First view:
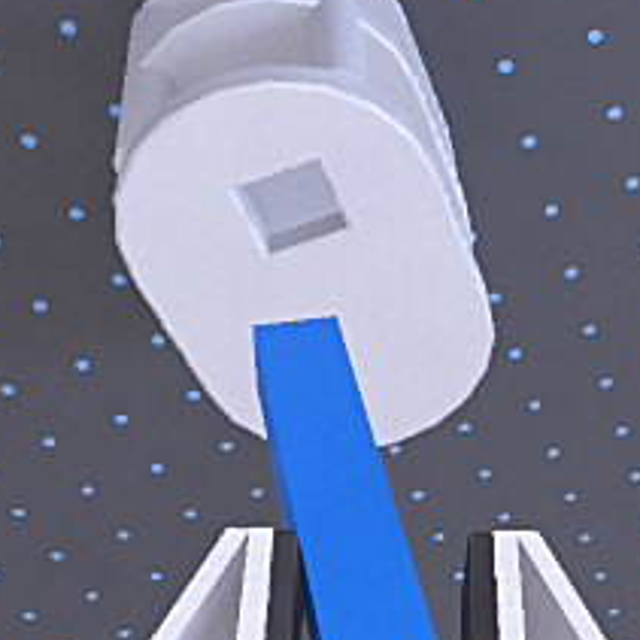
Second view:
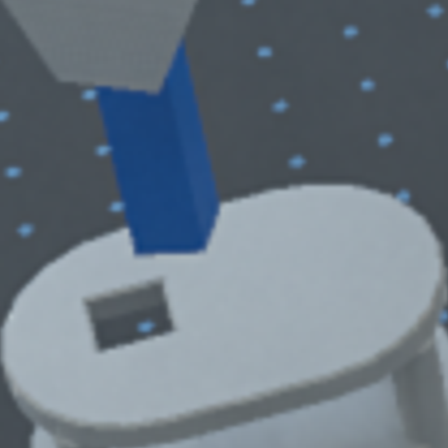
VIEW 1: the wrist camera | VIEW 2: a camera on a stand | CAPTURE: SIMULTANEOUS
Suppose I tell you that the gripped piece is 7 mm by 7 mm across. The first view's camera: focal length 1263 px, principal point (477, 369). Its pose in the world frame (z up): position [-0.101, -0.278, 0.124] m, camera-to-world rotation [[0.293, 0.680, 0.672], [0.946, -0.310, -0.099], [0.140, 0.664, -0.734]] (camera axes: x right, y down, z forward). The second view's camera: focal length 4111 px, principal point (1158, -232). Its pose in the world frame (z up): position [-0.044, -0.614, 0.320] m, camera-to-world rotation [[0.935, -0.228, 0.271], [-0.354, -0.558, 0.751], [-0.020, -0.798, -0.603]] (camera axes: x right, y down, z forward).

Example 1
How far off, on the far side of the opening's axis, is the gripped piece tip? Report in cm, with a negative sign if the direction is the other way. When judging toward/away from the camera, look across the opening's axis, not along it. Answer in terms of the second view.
-0.3
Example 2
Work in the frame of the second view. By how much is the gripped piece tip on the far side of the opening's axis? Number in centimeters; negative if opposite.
-0.3
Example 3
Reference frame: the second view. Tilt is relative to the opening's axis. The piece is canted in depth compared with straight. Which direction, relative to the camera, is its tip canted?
Toward the camera
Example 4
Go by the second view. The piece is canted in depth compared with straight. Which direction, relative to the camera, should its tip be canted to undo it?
Away from the camera
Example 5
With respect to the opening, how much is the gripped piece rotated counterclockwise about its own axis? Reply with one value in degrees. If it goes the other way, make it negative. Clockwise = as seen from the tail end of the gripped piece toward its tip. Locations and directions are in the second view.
-21
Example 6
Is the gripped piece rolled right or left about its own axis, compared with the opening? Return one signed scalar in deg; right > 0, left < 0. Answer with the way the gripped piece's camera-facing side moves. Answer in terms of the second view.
-21
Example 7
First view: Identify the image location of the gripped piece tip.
(296, 352)
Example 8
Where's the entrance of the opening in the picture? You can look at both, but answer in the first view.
(292, 211)
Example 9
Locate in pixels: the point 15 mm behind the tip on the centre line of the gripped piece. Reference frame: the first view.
(327, 473)
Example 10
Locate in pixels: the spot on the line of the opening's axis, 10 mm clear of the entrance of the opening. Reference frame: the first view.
(296, 281)
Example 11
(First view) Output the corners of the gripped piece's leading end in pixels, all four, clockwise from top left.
(251, 324), (336, 314), (338, 379), (257, 389)
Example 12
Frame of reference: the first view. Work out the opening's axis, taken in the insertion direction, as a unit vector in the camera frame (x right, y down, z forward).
[-0.14, -0.66, 0.73]
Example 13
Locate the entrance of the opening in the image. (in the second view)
(130, 314)
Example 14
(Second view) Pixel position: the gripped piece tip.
(178, 233)
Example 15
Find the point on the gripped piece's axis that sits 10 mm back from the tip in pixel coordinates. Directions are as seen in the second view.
(159, 150)
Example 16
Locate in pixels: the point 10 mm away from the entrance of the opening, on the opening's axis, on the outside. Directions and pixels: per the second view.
(112, 241)
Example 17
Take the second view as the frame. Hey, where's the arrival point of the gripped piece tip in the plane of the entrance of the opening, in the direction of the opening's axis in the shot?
(196, 315)
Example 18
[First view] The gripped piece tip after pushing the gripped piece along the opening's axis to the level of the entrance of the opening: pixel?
(291, 272)
